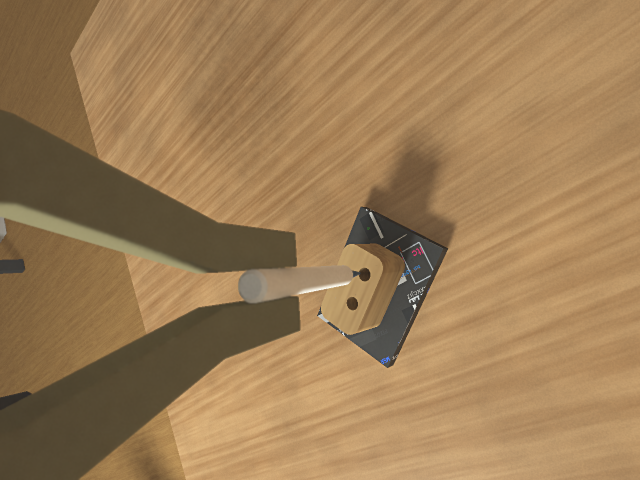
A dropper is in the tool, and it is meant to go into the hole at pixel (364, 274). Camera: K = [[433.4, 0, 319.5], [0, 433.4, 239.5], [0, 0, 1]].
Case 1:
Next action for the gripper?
Tilt the dropper's rear end 18.0 degrees away from the camera, pivoting on its tip. Shift the dropper 1.0 mm down in the image and 19.9 mm away from the camera. Then slide it straight in.

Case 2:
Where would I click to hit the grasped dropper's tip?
(359, 273)

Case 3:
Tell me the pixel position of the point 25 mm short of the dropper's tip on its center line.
(344, 275)

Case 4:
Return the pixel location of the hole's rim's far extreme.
(358, 275)

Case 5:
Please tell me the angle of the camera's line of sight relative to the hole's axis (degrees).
32.0

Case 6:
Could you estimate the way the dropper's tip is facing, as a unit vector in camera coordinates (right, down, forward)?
[0.34, 0.04, 0.94]

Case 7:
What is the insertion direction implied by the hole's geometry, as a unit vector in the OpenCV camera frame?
[0.61, 0.00, 0.79]

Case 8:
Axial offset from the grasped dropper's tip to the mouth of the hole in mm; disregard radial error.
36.1 mm

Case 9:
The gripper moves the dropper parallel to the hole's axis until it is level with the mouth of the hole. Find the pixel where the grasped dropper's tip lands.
(396, 269)

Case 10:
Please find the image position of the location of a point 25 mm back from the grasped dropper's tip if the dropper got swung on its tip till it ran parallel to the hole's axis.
(327, 276)
